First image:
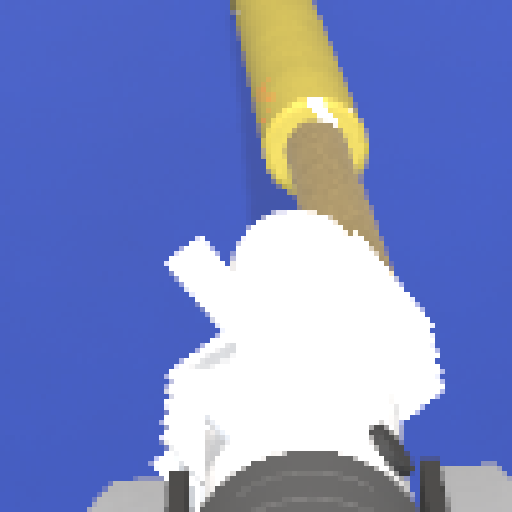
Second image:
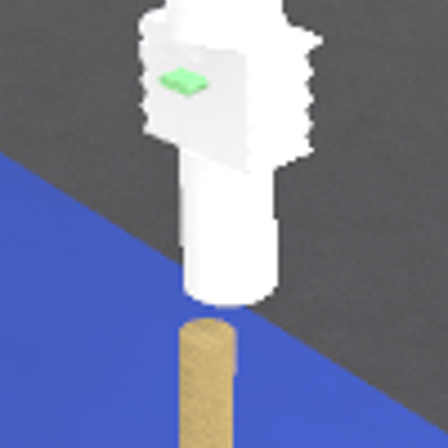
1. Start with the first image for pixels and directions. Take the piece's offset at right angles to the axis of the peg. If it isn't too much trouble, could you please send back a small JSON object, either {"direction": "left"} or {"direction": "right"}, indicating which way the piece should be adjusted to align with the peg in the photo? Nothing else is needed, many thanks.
{"direction": "right"}

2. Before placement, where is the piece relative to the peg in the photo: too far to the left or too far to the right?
It's too far to the left.

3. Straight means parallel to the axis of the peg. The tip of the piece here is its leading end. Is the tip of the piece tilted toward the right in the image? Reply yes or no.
yes

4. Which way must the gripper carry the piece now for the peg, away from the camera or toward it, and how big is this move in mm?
Away from the camera, 4.3 mm.

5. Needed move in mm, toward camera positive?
-4.3 mm

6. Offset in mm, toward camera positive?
4.3 mm
